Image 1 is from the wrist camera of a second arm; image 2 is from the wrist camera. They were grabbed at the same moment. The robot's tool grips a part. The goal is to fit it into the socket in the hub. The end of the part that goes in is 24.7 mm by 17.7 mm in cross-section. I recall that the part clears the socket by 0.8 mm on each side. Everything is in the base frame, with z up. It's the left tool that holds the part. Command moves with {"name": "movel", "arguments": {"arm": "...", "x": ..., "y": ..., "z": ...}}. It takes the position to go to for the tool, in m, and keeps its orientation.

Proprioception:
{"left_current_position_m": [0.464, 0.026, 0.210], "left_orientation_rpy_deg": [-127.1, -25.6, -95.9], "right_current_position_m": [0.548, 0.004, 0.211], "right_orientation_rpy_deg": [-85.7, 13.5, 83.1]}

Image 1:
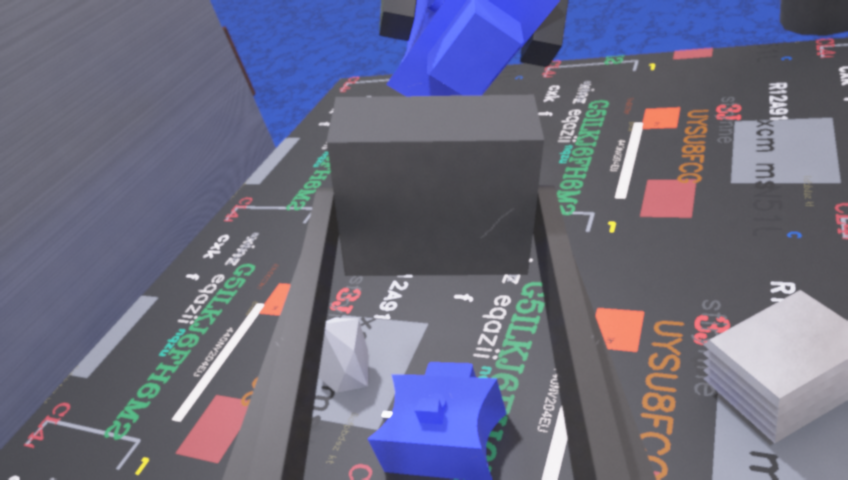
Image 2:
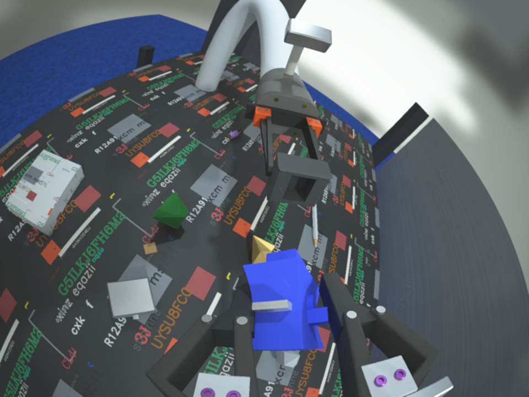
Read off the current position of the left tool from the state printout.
[0.464, 0.026, 0.210]
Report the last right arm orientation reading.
[-85.7, 13.5, 83.1]
